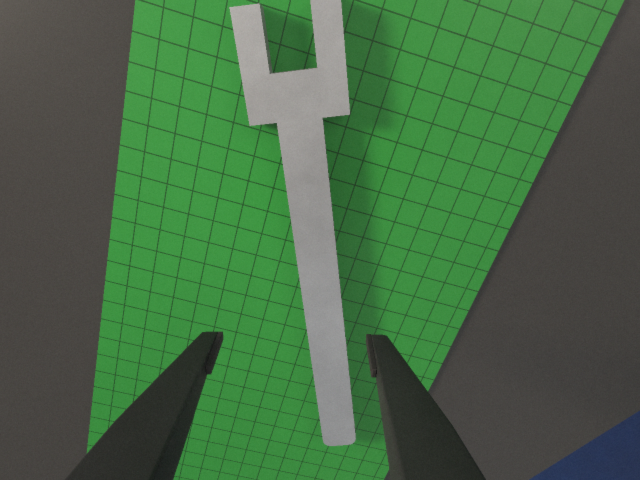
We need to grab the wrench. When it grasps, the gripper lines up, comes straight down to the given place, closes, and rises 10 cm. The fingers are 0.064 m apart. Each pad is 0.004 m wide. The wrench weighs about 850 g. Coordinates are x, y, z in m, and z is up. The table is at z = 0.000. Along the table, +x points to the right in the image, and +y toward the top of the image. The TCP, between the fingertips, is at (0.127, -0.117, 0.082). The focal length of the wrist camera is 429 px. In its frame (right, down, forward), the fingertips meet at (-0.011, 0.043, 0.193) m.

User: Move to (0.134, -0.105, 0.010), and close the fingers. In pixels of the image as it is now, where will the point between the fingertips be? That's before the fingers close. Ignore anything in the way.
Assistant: (313, 246)

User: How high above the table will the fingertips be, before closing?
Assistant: 0.010 m

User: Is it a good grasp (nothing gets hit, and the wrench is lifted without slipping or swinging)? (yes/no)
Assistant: yes

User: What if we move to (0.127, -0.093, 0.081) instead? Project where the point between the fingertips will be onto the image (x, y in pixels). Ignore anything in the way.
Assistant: (293, 286)

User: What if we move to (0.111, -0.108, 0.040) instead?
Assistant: (268, 274)

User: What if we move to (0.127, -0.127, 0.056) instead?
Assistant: (298, 322)

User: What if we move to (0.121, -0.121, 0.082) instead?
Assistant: (282, 342)

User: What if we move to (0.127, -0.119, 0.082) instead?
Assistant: (294, 339)

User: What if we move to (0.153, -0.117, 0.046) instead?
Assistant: (348, 295)

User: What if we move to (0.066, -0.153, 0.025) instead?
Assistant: (200, 328)
